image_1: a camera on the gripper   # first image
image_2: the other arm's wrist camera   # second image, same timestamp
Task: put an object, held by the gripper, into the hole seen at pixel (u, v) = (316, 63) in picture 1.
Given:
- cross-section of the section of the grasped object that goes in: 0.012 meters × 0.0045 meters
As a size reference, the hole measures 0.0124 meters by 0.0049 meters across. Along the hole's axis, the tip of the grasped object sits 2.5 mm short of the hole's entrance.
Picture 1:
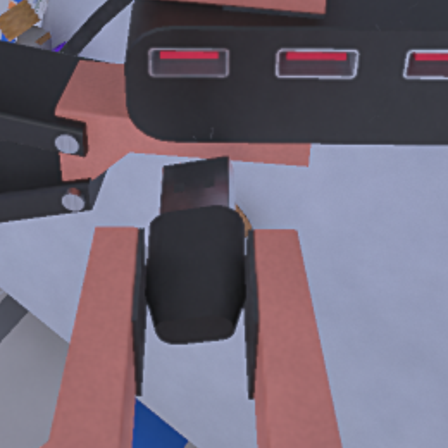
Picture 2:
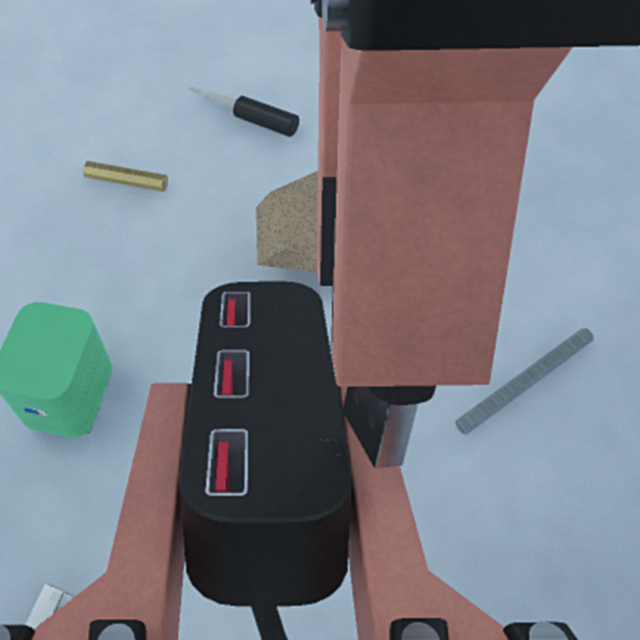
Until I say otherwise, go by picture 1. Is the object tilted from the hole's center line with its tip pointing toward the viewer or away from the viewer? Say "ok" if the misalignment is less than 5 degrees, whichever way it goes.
toward
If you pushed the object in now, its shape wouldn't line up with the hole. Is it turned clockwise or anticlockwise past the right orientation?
It's turned anticlockwise past it.
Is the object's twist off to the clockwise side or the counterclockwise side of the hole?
counterclockwise
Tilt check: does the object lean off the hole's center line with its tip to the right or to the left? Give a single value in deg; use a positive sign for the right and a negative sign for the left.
2
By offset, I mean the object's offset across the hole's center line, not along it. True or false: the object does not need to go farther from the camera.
True
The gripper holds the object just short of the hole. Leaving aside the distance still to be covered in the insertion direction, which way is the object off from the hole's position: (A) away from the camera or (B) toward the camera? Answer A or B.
A
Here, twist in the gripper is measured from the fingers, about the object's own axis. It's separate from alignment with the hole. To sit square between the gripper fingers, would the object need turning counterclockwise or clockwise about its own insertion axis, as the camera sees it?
Clockwise
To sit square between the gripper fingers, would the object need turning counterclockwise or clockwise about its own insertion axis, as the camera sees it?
Clockwise
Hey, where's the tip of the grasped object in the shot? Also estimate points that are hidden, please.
(198, 167)
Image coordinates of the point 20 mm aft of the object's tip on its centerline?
(196, 266)
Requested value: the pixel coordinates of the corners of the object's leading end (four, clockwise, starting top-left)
(162, 165), (228, 154), (234, 170), (169, 181)
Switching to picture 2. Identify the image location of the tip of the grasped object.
(371, 437)
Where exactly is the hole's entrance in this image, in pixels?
(232, 372)
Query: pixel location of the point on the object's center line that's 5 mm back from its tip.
(377, 410)
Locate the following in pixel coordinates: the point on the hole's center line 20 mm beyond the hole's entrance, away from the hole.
(228, 269)
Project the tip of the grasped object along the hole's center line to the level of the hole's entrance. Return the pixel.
(370, 451)
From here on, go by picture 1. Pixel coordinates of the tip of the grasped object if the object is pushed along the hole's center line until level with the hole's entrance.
(198, 158)
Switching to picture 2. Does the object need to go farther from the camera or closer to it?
Farther from the camera, by 18 mm.
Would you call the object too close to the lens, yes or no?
Yes
